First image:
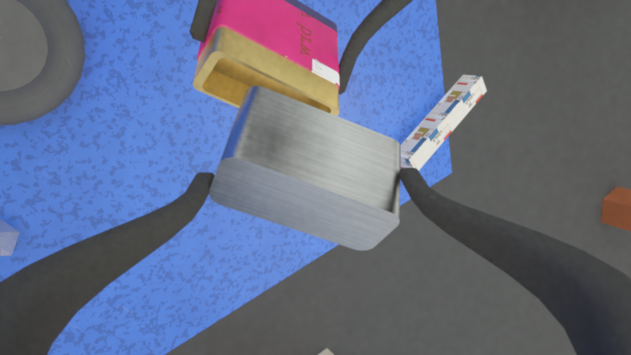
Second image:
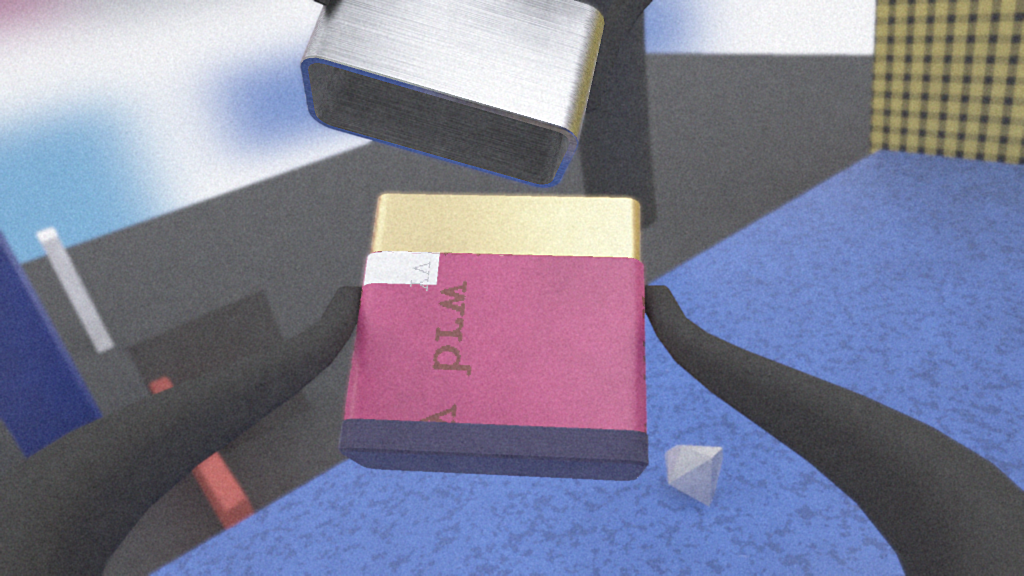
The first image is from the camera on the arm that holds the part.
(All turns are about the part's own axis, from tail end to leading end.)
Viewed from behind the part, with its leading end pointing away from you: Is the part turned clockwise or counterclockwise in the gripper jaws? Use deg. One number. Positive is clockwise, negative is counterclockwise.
22
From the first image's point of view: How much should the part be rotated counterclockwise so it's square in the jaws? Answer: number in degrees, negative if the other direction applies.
22
